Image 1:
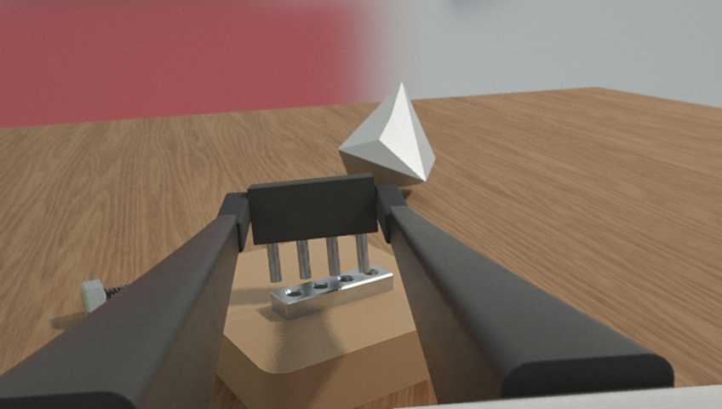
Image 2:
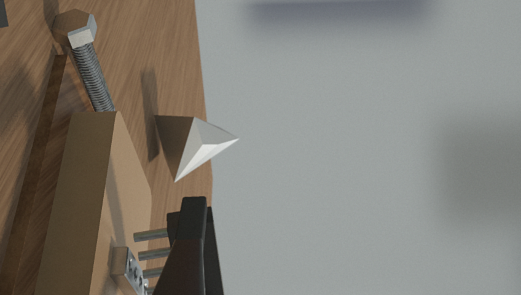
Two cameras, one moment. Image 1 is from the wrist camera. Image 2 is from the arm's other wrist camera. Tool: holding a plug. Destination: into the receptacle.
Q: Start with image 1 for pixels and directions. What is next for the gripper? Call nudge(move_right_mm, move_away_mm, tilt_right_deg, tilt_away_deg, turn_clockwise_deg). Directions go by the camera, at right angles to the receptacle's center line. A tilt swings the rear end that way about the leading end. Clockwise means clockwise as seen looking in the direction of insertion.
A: nudge(3.4, -2.2, 3, -8, -29)
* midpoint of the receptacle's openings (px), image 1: [333, 282]
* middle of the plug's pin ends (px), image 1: [320, 276]
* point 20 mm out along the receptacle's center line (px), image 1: [330, 211]
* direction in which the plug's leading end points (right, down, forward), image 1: [0.09, 0.98, 0.15]
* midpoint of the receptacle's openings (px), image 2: [138, 278]
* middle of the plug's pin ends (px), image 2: [141, 265]
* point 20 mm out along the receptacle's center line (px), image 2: [197, 275]
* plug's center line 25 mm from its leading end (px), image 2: [214, 253]
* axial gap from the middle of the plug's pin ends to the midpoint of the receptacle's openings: 1 mm
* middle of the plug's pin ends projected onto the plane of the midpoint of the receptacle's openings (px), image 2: [138, 265]
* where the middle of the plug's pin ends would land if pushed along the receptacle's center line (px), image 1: [320, 279]
